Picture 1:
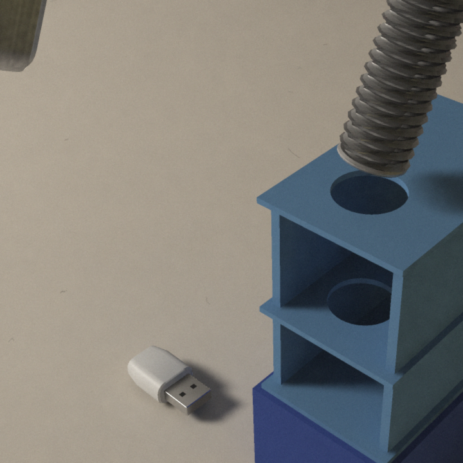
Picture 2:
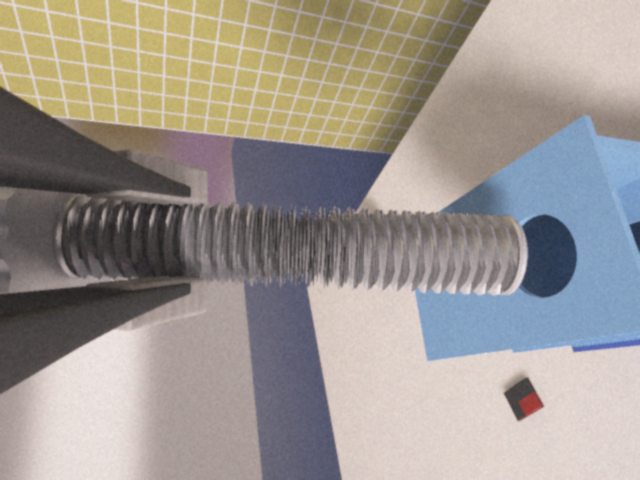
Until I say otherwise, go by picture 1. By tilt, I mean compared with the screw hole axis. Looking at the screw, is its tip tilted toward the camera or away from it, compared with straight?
toward
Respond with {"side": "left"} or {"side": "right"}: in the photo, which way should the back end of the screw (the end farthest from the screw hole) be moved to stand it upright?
{"side": "left"}
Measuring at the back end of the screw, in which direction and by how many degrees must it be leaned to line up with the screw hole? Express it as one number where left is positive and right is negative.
+15°
